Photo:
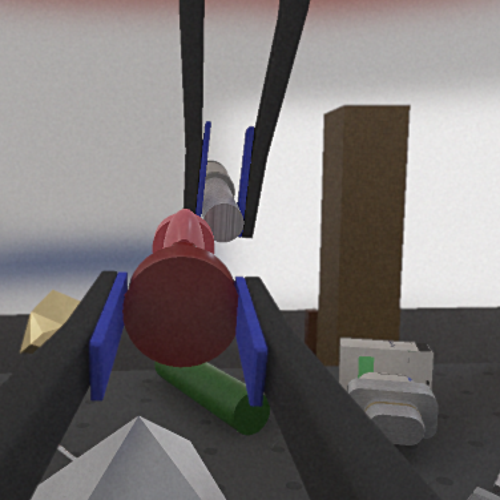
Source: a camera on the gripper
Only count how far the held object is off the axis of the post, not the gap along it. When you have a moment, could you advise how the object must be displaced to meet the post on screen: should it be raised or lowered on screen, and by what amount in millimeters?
Raised, 6.2 mm
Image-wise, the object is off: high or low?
Low
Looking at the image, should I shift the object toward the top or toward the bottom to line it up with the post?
Shift it toward the top of the image.
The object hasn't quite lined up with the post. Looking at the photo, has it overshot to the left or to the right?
It has overshot to the left.
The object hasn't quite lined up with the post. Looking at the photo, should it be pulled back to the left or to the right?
It should be pulled back to the right.
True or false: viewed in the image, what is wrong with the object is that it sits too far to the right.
False
